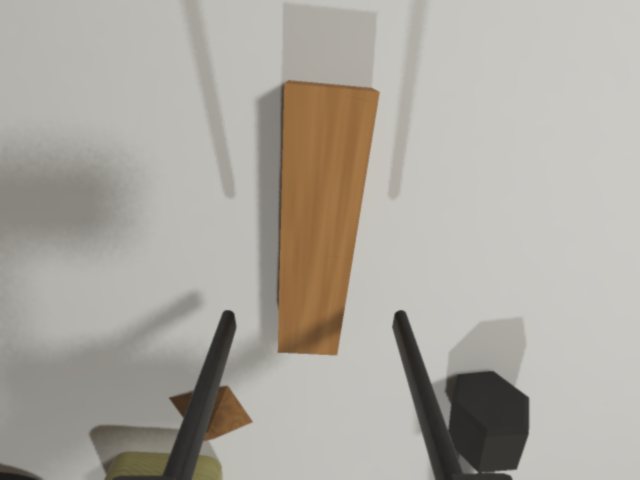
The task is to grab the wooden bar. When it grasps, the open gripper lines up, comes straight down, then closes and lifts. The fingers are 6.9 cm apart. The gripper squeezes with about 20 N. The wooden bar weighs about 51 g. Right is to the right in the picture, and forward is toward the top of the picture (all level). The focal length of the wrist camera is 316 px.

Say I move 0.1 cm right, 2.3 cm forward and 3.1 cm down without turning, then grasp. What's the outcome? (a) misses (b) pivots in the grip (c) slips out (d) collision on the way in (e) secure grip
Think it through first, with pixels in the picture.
Open fingertips: [245, 238] and [386, 239]
Their height above the table: 0.6 cm
Way in: clear.
The fingers overlap it by 1.3 cm from their tips.
Width at the pads: 3.3 cm
Once gripped, the pads press on it head-on.
Weight: about 51 g
Center of mass: [317, 241], 0.1 cm horizontally from the middle of where it's gripped
The pads can hold that.
Answer: e

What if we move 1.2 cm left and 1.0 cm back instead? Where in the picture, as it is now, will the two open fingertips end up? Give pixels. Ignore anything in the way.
[213, 334] and [364, 334]

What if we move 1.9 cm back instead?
[241, 348] and [387, 348]

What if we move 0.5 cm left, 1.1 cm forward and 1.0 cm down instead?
[227, 283] and [380, 284]
